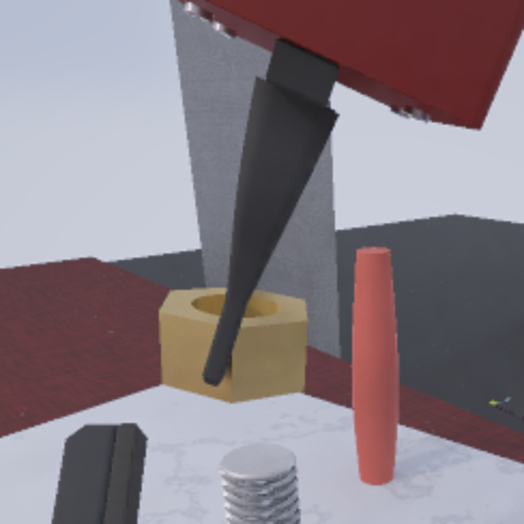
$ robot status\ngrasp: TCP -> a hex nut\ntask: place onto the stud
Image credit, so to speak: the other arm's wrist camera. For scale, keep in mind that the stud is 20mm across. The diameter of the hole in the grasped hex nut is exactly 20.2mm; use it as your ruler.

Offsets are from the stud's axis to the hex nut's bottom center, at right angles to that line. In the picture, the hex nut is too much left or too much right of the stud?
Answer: Too much left

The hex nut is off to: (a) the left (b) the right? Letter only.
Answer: a

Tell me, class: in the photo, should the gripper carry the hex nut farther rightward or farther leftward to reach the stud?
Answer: It should carry it farther rightward.

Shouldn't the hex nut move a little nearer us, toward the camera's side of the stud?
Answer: Yes

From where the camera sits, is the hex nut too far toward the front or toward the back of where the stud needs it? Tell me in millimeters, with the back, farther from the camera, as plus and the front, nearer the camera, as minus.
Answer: +2.0 mm

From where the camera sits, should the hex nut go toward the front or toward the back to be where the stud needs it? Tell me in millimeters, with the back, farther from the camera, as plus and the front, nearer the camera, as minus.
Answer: -2.0 mm

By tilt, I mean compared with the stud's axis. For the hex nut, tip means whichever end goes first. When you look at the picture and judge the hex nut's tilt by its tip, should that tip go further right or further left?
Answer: The tip should go further right.
